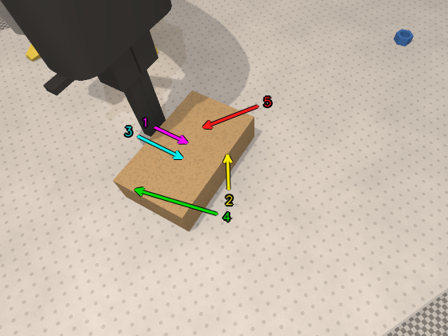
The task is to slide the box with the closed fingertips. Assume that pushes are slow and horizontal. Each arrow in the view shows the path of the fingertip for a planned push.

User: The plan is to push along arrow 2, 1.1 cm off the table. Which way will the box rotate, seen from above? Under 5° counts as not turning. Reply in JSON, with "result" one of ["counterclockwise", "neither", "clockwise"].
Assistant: {"result": "counterclockwise"}

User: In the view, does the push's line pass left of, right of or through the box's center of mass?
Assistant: Right of it

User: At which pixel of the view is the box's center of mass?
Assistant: (190, 156)
